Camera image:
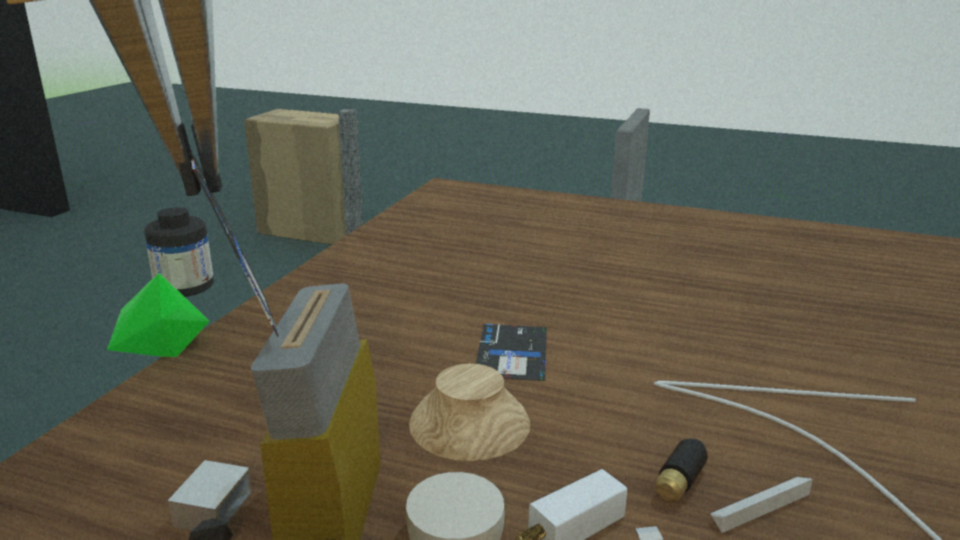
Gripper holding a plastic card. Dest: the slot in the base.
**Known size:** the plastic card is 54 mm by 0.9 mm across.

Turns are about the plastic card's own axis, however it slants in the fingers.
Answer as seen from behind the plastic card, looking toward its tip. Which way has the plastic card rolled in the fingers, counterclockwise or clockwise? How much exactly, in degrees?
counterclockwise, 13.0 degrees

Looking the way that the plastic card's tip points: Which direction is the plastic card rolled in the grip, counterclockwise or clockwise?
counterclockwise

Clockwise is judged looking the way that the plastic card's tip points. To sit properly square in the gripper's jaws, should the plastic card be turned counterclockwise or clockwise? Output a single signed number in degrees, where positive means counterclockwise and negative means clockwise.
-13.0

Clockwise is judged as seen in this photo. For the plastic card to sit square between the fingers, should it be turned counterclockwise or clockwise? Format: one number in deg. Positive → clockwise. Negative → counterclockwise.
13.0
